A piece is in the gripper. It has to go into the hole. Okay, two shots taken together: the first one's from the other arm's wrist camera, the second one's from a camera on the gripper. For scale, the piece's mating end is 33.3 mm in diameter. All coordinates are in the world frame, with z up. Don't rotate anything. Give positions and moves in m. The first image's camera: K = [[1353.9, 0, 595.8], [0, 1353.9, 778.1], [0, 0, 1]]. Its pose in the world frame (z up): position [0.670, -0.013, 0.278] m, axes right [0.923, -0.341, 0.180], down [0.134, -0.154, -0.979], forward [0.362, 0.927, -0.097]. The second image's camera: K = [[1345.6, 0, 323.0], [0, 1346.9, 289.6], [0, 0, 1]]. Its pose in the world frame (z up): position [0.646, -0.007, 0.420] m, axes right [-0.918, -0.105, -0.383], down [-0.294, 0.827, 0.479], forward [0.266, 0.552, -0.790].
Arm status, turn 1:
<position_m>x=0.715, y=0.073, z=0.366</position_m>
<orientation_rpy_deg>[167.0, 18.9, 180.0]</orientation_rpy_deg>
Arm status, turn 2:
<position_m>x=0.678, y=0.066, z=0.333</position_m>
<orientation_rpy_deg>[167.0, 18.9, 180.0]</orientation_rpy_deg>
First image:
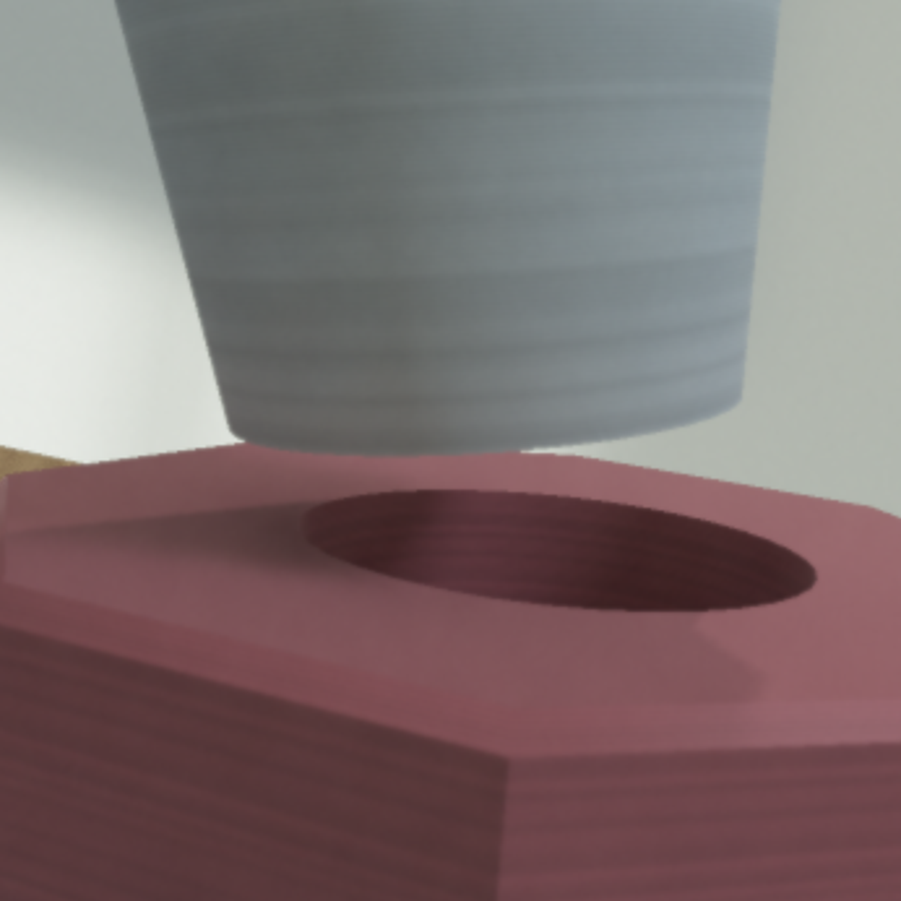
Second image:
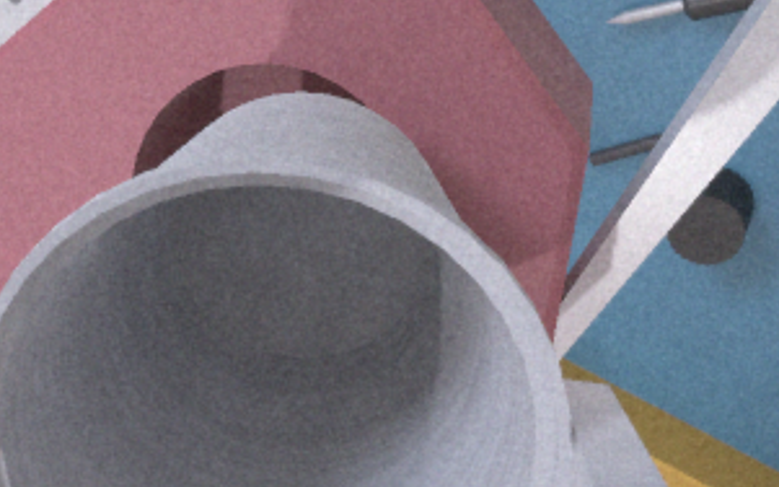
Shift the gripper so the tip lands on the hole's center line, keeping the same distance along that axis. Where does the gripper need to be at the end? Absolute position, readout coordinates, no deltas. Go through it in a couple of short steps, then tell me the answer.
Now at x=0.678, y=0.066, z=0.333
Move by x=0.006, y=0.001, z=0.001
x: 0.678 + 0.006 = 0.684
y: 0.066 + 0.001 = 0.067
z: 0.333 + 0.001 = 0.334
So: x=0.684, y=0.067, z=0.334
